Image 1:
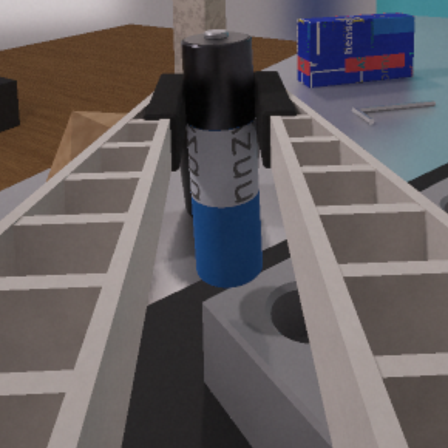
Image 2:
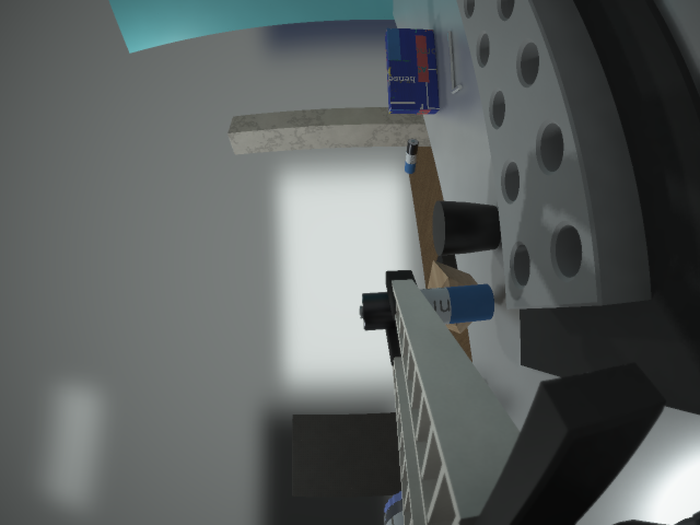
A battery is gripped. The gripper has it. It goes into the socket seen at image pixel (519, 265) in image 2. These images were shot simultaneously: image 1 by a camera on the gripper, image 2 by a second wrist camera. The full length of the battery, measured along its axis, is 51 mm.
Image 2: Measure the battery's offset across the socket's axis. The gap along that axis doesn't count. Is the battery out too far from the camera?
Yes

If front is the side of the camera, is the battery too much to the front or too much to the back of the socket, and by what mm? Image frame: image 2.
Too much to the back, 9.6 mm.

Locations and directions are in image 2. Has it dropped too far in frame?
Yes

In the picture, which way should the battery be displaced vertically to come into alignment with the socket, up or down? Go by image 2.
Up

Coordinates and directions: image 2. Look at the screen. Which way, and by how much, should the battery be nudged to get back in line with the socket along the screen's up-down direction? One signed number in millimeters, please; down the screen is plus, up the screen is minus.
-13.4 mm

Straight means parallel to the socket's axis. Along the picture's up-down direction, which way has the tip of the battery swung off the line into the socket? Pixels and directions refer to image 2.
Upward
